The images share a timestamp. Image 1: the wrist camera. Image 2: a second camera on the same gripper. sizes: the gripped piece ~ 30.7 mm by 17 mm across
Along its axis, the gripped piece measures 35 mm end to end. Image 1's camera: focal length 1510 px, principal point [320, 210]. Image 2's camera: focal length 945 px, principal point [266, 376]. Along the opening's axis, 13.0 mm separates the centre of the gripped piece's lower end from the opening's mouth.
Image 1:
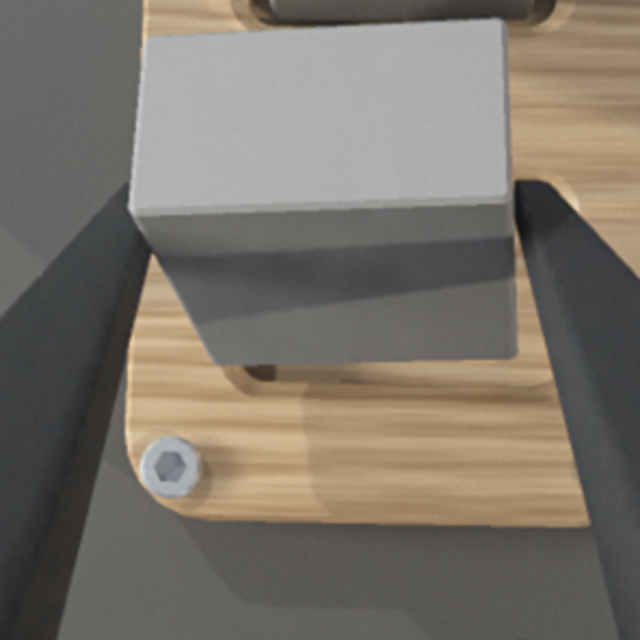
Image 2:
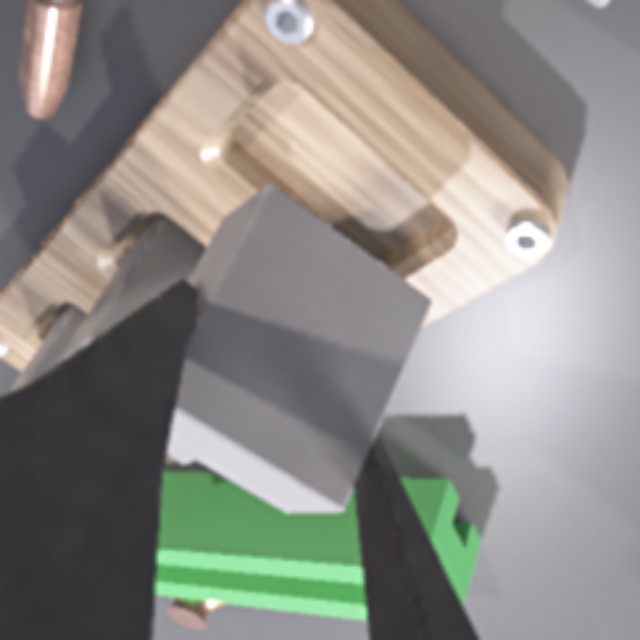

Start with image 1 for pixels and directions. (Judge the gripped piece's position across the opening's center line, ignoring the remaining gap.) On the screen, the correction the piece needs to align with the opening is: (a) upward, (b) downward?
(a) upward
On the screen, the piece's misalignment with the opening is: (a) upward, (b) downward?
(b) downward
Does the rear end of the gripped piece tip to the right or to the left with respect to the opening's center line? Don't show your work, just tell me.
Left
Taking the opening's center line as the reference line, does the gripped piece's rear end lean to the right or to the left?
Left
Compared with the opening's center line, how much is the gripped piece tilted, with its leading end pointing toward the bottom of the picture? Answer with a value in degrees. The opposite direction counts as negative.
14.6
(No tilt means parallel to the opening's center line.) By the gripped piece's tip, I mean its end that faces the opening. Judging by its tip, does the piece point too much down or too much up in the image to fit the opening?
down
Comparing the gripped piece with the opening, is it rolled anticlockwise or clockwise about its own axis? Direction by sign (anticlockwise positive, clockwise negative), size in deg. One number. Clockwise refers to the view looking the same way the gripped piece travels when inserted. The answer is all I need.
0.9
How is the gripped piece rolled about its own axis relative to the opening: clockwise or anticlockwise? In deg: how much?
0.9° anticlockwise
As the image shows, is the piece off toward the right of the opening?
No
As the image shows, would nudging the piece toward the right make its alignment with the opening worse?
No
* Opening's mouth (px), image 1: [399, 281]
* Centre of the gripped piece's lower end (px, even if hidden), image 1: [364, 285]
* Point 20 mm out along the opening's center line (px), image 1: [399, 249]
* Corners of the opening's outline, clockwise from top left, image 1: [240, 182], [561, 184], [563, 384], [234, 380]
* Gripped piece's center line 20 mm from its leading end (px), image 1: [341, 197]
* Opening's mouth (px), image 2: [327, 196]
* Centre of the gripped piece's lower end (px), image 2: [327, 257]
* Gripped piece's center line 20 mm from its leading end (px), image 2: [273, 369]
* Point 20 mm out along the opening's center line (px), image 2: [284, 281]
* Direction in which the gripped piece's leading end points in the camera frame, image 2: [0.41, -0.85, 0.33]
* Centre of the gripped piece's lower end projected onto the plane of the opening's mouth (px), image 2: [353, 202]
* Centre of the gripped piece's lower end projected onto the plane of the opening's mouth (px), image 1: [367, 303]
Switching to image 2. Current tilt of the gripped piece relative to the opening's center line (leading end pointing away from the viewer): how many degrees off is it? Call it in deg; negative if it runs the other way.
-15.3
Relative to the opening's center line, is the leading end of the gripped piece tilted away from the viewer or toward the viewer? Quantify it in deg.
15.3° toward
